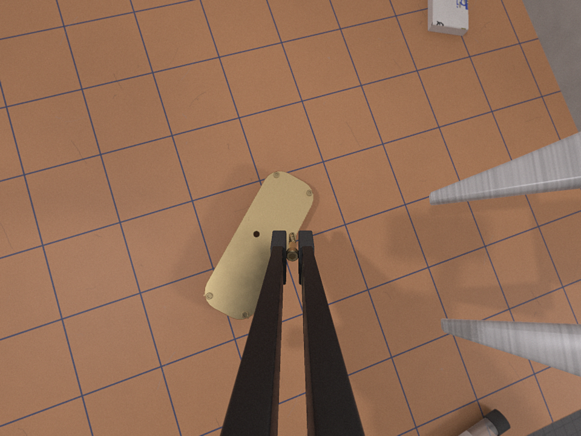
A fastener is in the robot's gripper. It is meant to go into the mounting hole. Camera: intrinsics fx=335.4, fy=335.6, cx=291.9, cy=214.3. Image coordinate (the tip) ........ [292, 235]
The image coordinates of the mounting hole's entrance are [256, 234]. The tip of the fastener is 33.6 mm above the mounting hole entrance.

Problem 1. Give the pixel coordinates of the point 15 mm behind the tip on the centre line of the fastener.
[292, 247]

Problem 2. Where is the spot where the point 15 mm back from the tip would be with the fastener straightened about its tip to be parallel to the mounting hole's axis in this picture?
[295, 232]

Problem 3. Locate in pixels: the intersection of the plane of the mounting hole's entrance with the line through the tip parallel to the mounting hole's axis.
[286, 238]

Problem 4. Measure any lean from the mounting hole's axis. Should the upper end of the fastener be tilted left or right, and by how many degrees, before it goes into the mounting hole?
Right, 6 degrees

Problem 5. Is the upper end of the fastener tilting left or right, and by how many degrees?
Left, 6 degrees

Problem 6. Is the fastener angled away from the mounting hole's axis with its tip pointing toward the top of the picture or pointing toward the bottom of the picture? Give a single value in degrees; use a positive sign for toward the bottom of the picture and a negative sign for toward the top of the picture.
-30

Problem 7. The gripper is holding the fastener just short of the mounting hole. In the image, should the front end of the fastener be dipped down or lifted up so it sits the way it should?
down

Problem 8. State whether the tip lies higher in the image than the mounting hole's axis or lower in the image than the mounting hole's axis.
Lower

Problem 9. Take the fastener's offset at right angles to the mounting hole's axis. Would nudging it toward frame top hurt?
No
